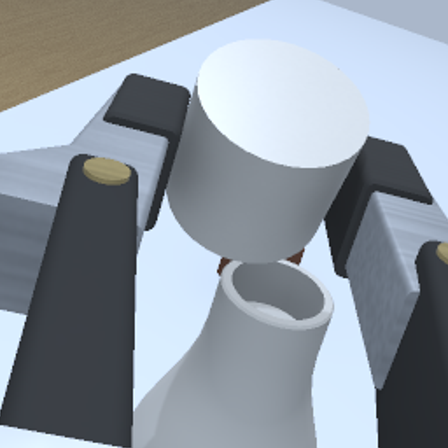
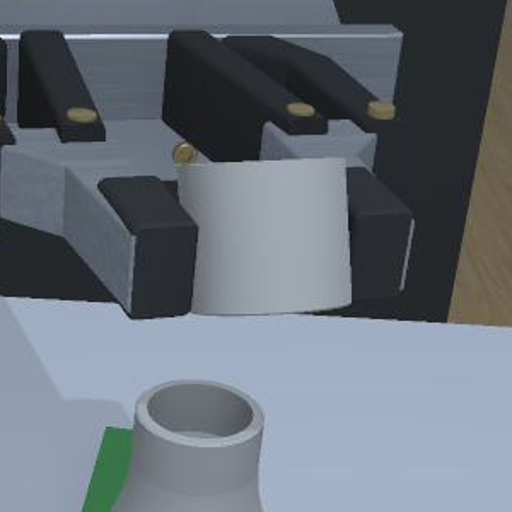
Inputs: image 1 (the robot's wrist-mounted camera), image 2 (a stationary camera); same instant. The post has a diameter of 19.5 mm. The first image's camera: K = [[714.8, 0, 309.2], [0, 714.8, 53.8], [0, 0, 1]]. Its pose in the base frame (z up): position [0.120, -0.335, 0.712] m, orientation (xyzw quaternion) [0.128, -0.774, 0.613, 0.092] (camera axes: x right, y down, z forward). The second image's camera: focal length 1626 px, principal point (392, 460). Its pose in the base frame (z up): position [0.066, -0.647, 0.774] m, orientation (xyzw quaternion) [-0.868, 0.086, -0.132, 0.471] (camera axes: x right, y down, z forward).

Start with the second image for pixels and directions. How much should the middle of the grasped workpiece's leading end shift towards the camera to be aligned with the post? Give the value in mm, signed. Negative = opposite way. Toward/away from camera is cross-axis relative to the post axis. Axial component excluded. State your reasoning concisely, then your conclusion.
The second image: bottom at (269, 307), post at (200, 410)
The first image: bottom at (245, 195), post at (278, 288)
Let g be the gap along the axis, d the offset away from the second image's camera, and s the offset to the right in the second image
s ≈ 8.6 mm
In the second image it looks 16.4 mm out along the axis: 0.86 g + 0.51 d - 0.01 s = 16.4
In the first image it looks 11.2 mm out along the axis: 0.85 g - 0.51 d + 0.1 s = 11.2
Solving: g = 15.7 mm, d = 5.9 mm
So: 5.9
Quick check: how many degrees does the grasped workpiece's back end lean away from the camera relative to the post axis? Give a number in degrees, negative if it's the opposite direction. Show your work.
If it were straight, the grasped workpiece would be seen about 63° from end-on
It's seen about 85° from end-on
Its back end leans 85 - 63 = 22° farther from the camera, so its bottom points closer to the camera
So: 22
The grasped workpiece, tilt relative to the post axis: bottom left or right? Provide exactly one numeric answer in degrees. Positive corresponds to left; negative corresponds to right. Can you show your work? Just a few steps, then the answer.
Bottom at (269, 307)
20 mm back along its center line: (261, 171)
If it were straight, that would be at (284, 182)
The difference has a component of 23.7 px left
At about 6.94 px/mm, that's 23.7 / 6.94 = 3.4 mm
Its back end leans asin(3.4 / 20) = 10° that way, so its bottom points right
So: -10
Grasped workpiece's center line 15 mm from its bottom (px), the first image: (272, 129)
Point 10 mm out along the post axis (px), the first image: (296, 235)
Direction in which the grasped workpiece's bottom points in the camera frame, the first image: [-0.31, 0.74, 0.60]
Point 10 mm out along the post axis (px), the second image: (206, 352)
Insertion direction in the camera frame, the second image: [-0.15, 0.84, 0.52]
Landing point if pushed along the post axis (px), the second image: (258, 397)
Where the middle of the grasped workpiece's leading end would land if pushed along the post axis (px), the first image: (218, 281)
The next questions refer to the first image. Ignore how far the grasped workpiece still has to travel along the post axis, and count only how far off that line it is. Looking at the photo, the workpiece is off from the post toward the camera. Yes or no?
Yes
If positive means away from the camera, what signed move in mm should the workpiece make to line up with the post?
+3.6 mm
